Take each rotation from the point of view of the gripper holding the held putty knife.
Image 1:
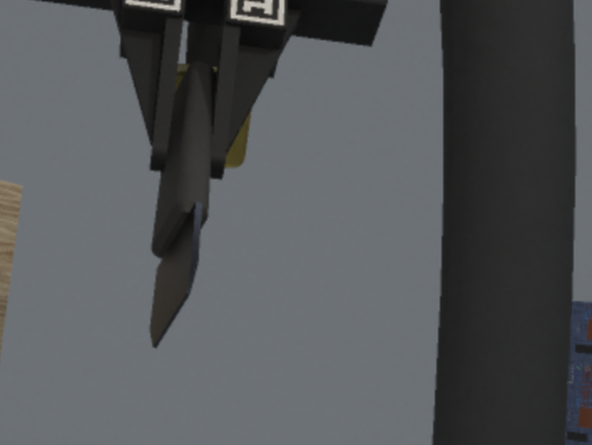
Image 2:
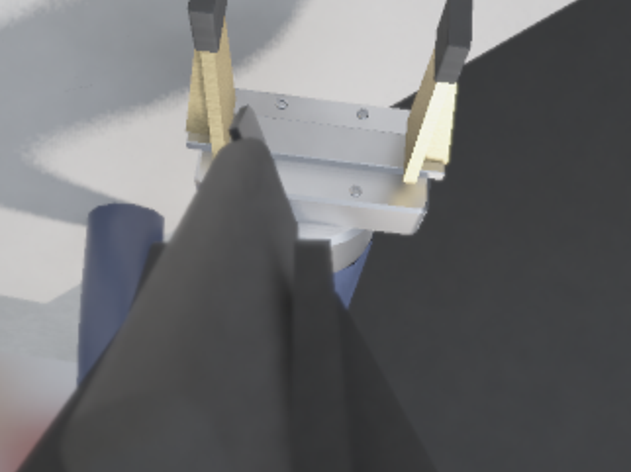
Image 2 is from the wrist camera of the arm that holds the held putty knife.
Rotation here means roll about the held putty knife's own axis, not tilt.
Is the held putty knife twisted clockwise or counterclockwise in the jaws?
Counterclockwise
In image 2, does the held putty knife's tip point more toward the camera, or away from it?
Away
